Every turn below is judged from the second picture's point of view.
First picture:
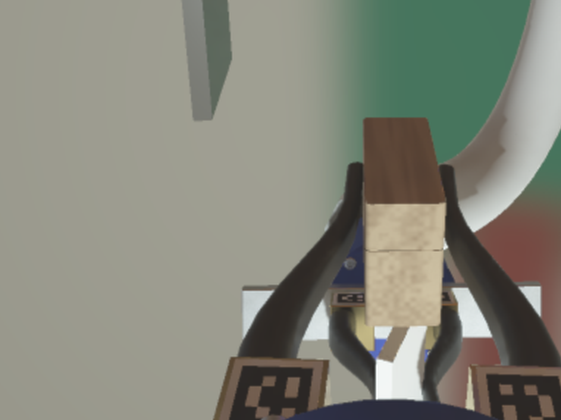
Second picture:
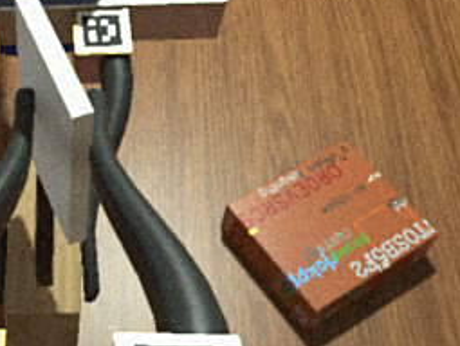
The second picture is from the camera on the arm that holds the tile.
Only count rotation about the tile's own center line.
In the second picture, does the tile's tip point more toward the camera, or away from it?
Away
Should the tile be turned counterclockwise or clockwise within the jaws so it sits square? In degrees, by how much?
Clockwise, 22°
